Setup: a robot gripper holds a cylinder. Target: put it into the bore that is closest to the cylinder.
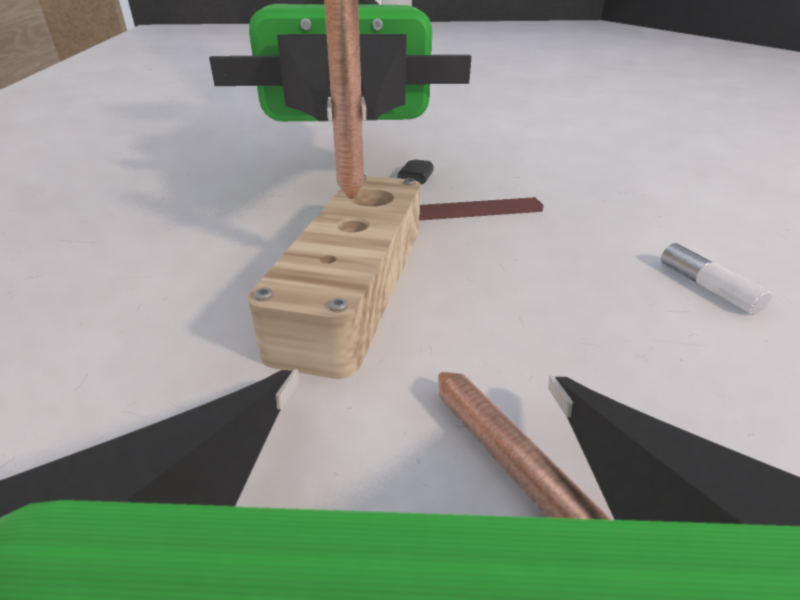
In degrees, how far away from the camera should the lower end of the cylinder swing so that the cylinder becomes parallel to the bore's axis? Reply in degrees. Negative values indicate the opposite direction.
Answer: 0
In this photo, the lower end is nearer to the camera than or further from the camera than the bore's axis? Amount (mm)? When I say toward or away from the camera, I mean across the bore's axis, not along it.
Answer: nearer, 0.2 mm
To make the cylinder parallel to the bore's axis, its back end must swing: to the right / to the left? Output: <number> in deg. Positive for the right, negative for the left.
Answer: 0
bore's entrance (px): (352,224)
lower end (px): (351,197)
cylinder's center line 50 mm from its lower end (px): (344,54)
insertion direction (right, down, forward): [-0.01, 0.82, 0.57]
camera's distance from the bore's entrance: 19.9 cm
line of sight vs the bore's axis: 65°
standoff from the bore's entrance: 11.8 mm
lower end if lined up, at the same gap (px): (351,197)
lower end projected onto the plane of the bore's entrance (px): (352,225)
